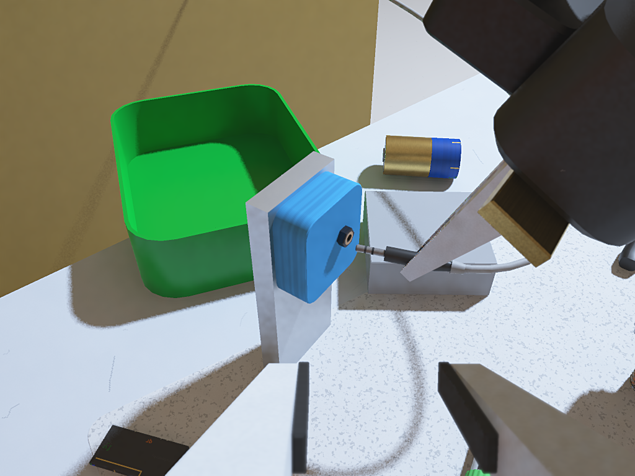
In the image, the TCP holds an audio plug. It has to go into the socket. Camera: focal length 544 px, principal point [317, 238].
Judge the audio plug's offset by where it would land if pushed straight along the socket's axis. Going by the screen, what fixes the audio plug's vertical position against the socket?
Bring it higher
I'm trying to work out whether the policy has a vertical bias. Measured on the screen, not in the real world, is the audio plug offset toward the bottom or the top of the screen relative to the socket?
Bottom
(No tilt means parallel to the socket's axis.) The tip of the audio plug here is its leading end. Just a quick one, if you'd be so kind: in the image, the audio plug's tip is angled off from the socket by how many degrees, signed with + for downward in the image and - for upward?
+13°
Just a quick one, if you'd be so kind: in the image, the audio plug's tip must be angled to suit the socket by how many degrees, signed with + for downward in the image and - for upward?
-13°
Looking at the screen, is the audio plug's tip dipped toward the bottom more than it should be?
Yes
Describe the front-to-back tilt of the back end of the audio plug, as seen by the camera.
Leaning away from the camera
